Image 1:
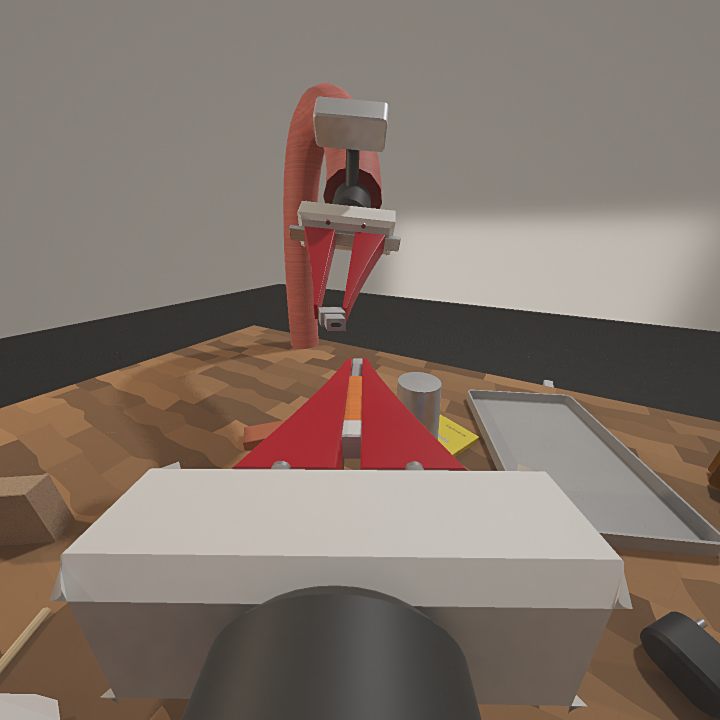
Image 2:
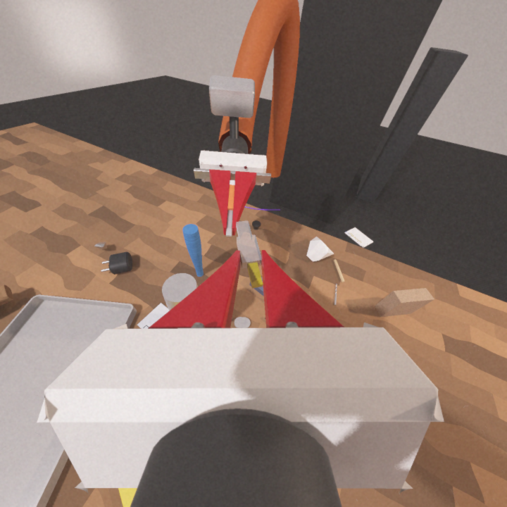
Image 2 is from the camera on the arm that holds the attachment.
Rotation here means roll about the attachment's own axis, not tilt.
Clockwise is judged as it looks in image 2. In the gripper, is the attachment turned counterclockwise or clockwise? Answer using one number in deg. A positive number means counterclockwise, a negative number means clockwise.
-5

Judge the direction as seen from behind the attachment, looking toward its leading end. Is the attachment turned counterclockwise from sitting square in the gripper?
No

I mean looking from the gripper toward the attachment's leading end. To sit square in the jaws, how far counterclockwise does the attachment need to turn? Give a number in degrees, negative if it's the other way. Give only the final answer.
+5
